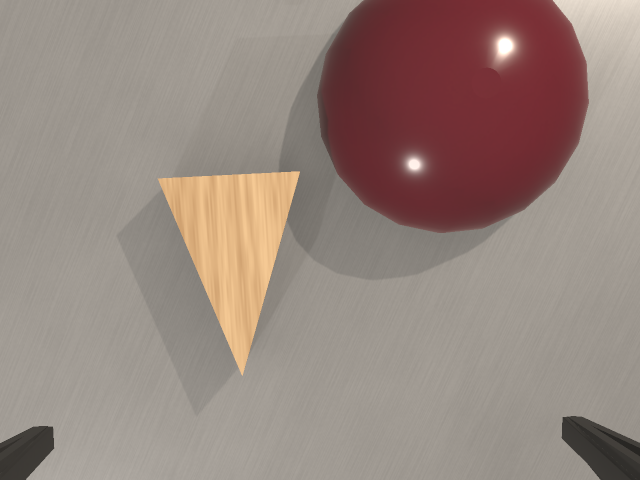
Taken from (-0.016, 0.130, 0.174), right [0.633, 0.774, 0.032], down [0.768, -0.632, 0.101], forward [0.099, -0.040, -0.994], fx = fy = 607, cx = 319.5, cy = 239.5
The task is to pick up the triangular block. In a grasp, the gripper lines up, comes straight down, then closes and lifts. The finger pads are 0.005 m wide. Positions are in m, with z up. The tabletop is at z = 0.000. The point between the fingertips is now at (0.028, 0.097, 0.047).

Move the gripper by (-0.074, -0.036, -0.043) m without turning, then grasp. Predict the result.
A finger hits the triangular block on the way in.

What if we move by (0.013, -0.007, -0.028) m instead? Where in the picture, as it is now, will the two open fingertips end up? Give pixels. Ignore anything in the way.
(110, 446) and (524, 438)
